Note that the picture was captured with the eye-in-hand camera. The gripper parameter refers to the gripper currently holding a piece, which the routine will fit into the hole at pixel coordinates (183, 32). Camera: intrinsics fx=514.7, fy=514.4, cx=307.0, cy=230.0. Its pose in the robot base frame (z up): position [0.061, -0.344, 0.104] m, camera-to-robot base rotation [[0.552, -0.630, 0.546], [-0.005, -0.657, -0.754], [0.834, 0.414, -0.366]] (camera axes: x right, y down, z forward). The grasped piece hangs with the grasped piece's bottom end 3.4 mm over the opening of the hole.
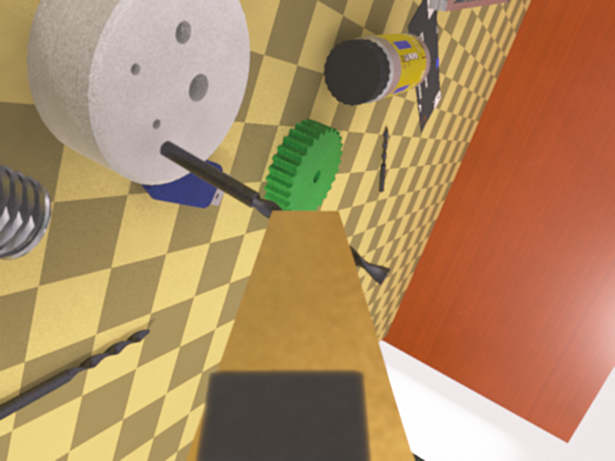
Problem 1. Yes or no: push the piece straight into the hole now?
No. Swing the piece's rear end 5° toward the top of the picture and 4° nearer to the camera, pivoting on its leading end. Move the piece 30 mm toward the top of the picture and 5 mm nearer to the camera. Then push it straight in.

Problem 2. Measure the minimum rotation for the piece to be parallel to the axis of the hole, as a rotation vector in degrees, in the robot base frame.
[-6, 0, 0]

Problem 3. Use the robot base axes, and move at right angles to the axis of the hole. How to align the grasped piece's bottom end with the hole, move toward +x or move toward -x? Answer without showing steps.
+x

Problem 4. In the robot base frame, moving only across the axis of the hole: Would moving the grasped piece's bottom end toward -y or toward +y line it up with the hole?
+y

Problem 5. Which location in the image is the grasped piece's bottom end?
(164, 147)

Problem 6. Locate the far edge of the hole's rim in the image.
(190, 36)

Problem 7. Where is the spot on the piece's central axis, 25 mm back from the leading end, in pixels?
(236, 189)

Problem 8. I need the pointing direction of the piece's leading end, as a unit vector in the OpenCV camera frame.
[-0.83, -0.49, 0.28]

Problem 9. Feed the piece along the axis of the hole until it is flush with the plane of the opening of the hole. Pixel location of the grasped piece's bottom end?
(155, 143)

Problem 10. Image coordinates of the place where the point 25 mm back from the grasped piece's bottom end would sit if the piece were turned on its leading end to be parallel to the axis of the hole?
(235, 181)

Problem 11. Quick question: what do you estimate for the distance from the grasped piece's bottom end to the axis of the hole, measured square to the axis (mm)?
30
